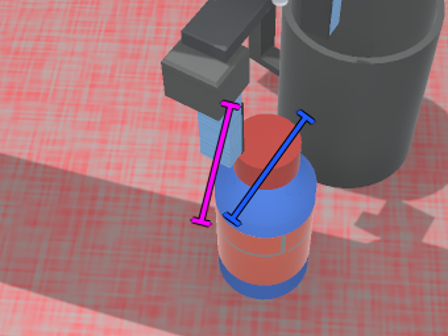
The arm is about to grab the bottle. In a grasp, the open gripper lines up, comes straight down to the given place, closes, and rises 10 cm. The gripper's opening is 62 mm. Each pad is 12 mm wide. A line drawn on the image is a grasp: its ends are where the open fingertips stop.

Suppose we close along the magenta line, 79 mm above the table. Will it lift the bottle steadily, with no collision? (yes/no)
no
